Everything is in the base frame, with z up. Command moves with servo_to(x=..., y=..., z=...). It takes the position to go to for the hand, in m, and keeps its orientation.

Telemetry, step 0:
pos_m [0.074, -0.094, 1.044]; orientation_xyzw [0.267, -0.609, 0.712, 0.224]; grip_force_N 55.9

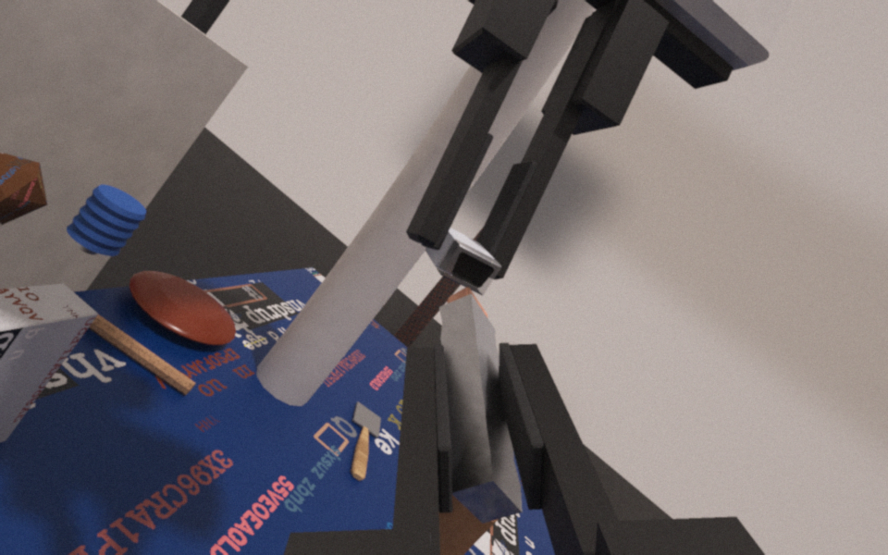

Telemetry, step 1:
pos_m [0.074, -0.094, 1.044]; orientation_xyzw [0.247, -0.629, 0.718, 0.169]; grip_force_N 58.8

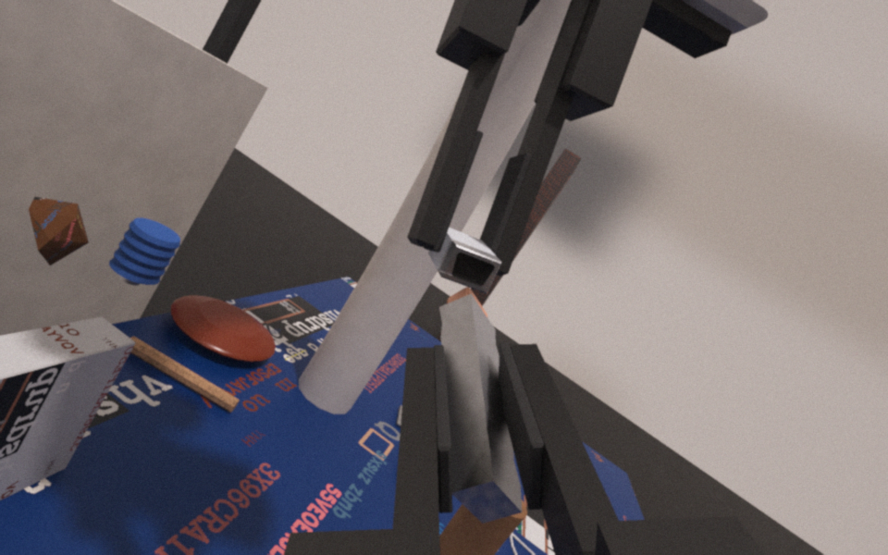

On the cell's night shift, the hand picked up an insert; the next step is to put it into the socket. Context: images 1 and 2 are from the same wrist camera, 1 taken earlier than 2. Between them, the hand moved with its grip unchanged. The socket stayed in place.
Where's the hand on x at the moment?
0.074 m
